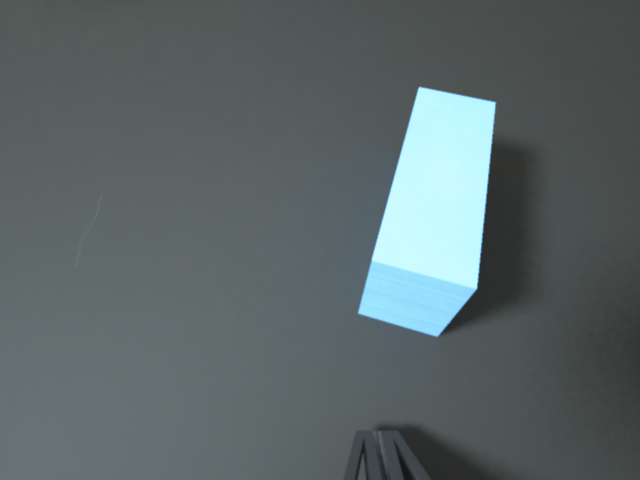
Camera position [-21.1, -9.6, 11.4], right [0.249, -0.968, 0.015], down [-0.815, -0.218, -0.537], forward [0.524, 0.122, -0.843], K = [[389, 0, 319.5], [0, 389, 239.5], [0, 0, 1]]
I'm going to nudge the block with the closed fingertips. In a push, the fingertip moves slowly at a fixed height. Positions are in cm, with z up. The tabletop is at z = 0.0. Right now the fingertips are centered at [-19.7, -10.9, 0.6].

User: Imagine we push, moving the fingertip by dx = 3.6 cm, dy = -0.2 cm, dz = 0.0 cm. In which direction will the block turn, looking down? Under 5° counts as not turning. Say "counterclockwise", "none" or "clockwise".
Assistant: none

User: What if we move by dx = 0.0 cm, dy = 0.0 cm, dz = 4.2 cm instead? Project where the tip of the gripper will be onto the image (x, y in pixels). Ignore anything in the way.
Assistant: [413, 407]
